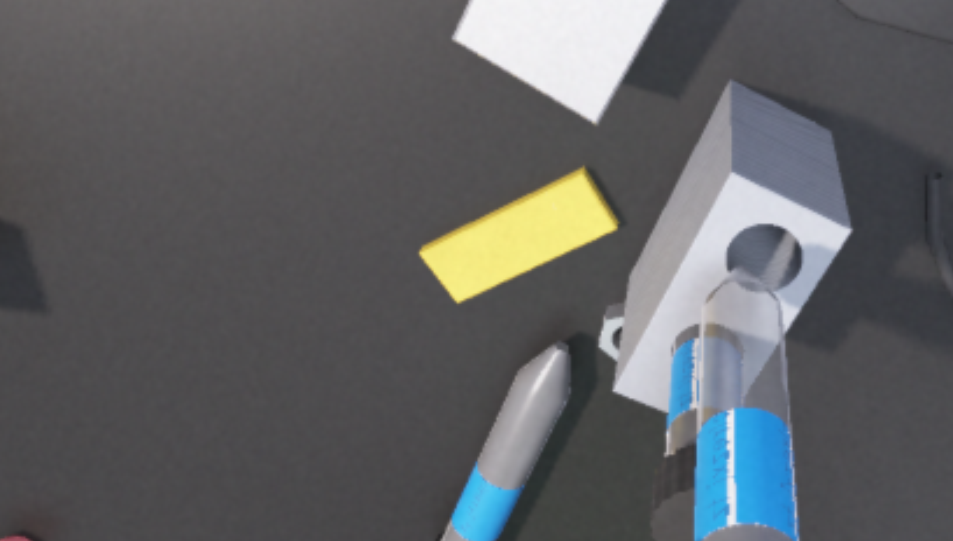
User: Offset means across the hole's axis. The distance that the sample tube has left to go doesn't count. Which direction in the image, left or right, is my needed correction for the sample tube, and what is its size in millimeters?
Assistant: Right, 5.2 mm
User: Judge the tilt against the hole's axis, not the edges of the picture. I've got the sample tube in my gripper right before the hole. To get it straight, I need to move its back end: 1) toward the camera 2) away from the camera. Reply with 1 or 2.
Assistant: 1
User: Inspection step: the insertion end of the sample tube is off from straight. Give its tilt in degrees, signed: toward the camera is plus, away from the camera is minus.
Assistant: 4°
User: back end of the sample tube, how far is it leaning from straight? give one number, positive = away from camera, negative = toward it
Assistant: +4°
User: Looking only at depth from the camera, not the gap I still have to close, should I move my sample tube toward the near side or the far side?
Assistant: Toward the far side.
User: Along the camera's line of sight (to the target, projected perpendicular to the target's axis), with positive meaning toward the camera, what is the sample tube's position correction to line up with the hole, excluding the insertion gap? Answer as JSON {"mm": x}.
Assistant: {"mm": -1.8}
